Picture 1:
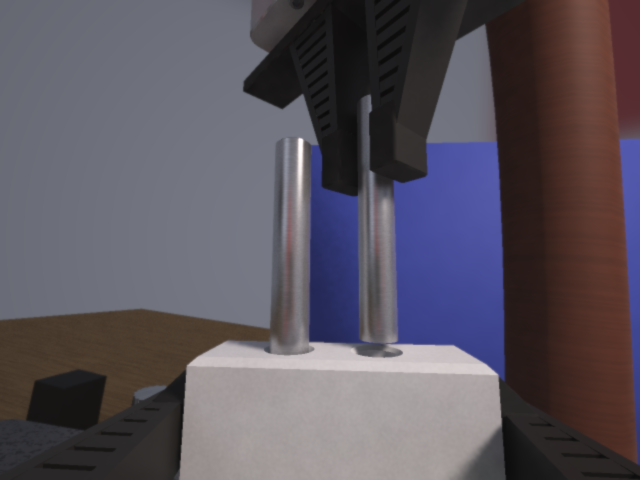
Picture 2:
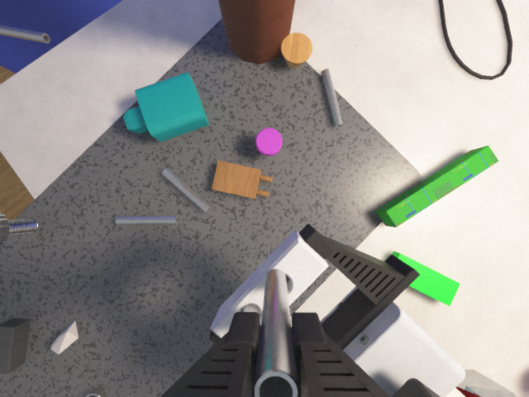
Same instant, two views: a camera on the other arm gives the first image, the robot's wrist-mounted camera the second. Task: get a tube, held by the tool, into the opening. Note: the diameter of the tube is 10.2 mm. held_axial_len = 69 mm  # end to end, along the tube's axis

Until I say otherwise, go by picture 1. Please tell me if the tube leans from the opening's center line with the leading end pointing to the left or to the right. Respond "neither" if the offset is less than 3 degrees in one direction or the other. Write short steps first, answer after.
Leading end at [378, 339]
30 mm back along its center line: [376, 229]
If it were straight, that would be at [376, 229]
The difference has a component of 0.0 px to the left
At about 3.59 px/mm, that's 0.0 / 3.59 = 0.0 mm
Its tail end leans asin(0.0 / 30) = 0° that way
Final answer: neither
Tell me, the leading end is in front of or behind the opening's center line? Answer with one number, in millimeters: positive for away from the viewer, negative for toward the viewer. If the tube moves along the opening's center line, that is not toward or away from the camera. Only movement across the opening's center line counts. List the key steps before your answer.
Picture 1: leading end at [378, 339], opening at [376, 350]
Picture 2: leading end at [275, 278], opening at [280, 284]
Let g be the gap along the axis, d the offset away from picture 1's camera, and s the offset to the right in picture 1
s ≈ 0.6 mm
In picture 1 it looks 3.0 mm out along the axis: 0.98 g + 0.22 d = 3.0
In picture 2 it looks -2.9 mm out along the axis: 0.37 g - 0.74 d - 0.56 s = -2.9
Solving: g = 2.1 mm, d = 4.5 mm
Final answer: 4.5
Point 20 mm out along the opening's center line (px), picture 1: [375, 271]
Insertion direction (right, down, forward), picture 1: [-0.01, 0.99, -0.13]
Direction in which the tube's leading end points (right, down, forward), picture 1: [-0.01, 0.99, -0.13]
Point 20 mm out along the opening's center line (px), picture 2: [281, 303]
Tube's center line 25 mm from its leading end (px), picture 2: [275, 301]
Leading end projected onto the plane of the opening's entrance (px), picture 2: [275, 277]
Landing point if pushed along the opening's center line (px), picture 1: [378, 347]
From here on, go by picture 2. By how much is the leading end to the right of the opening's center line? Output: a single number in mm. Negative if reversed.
-2.3
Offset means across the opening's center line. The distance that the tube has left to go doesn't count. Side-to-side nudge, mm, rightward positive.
2.3 mm
